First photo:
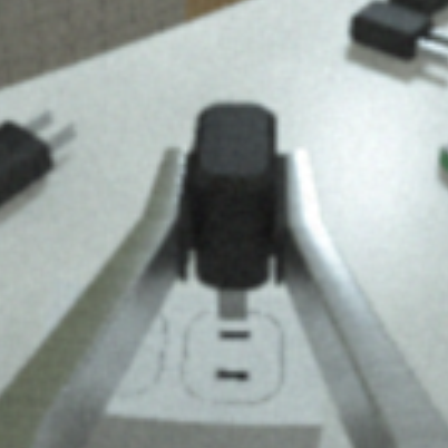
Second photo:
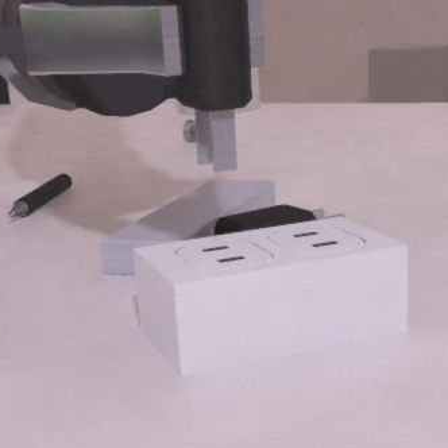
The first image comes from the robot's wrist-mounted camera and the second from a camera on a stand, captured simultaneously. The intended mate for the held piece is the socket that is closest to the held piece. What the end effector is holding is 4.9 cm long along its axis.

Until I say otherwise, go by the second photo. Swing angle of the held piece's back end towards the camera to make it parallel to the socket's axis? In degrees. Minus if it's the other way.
0
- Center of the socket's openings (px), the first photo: (233, 354)
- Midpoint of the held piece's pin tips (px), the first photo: (234, 297)
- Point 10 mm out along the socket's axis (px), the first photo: (233, 332)
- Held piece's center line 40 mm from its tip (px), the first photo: (235, 172)
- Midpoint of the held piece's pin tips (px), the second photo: (217, 167)
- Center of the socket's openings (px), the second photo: (223, 254)
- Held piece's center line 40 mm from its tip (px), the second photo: (207, 13)
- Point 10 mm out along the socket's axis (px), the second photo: (220, 219)
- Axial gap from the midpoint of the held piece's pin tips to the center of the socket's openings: 24.6 mm
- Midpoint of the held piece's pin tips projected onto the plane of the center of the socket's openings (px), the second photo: (222, 254)
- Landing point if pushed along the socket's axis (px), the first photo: (233, 354)
